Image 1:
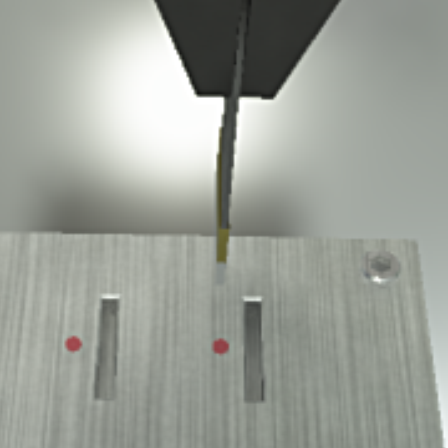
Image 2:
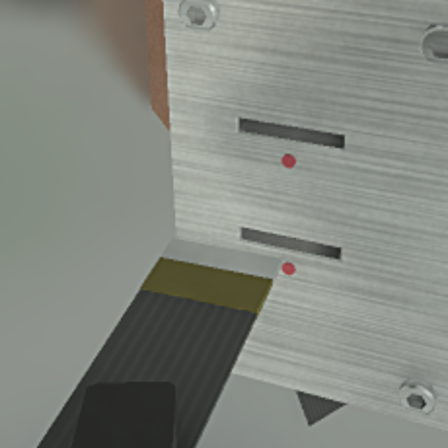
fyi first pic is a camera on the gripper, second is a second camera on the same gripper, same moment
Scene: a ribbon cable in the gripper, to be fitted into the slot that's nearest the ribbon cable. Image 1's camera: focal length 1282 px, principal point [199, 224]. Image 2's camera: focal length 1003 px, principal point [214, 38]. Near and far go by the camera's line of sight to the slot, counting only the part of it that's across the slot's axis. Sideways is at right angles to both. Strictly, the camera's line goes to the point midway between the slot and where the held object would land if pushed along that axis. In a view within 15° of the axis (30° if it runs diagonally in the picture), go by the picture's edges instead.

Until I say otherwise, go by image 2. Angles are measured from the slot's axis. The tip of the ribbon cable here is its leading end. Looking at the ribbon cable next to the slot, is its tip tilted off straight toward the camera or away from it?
Its tip is tilted off away from the camera.
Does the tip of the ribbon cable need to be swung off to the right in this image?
Yes.
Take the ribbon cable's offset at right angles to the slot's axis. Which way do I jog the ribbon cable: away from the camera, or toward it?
toward
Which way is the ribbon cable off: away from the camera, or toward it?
away
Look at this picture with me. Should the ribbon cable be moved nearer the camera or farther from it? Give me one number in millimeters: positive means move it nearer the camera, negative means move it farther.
+4.9 mm
